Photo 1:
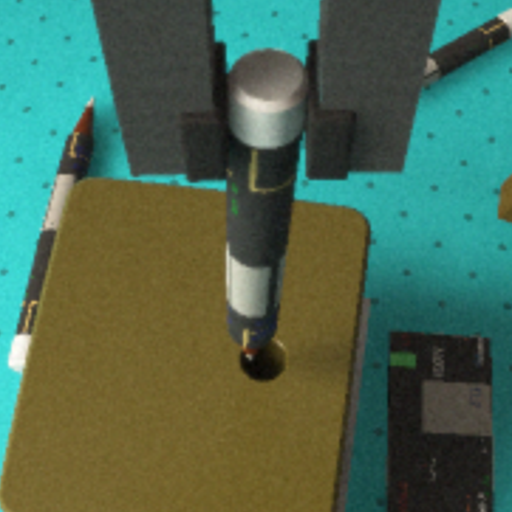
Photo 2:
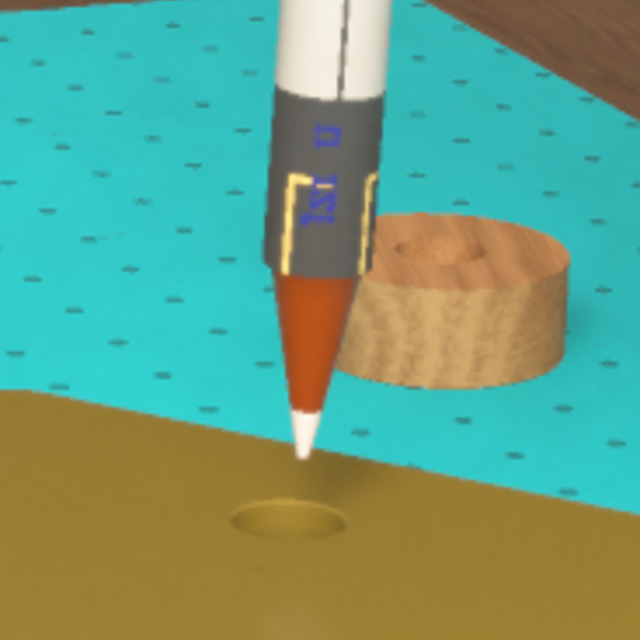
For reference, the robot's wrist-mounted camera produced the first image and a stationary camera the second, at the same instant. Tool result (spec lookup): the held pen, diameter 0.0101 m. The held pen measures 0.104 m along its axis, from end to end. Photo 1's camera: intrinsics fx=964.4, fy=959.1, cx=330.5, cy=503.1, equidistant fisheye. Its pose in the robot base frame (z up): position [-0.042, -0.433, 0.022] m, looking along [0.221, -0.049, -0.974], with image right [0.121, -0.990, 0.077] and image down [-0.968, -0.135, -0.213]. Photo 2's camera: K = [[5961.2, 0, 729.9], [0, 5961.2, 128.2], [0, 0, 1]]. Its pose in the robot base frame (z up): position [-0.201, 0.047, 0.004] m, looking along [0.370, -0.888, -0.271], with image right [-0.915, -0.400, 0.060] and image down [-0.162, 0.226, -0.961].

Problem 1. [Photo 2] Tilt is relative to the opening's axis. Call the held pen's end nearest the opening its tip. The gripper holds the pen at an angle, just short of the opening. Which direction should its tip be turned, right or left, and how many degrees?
Right, 1.6 degrees
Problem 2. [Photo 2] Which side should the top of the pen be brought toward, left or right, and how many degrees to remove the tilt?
Left, 1.6°
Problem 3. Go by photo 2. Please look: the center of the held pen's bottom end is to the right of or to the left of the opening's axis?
right
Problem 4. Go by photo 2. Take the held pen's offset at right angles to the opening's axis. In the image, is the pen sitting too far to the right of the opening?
Yes
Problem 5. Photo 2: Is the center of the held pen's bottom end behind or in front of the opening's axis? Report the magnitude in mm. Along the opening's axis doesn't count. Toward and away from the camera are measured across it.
3.5 mm in front
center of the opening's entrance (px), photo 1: (263, 359)
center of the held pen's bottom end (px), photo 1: (250, 356)
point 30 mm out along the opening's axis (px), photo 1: (265, 306)
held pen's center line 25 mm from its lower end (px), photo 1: (252, 313)
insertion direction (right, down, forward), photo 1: [-0.08, 0.21, 0.97]
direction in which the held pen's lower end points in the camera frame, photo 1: [-0.10, 0.19, 0.98]
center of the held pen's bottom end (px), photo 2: (302, 456)
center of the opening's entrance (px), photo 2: (288, 519)
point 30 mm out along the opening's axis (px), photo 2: (301, 212)
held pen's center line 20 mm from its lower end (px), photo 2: (318, 249)
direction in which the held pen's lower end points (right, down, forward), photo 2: [-0.09, 0.96, 0.26]
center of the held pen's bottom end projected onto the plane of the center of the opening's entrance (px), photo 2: (299, 533)
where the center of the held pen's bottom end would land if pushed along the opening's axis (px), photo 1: (250, 367)
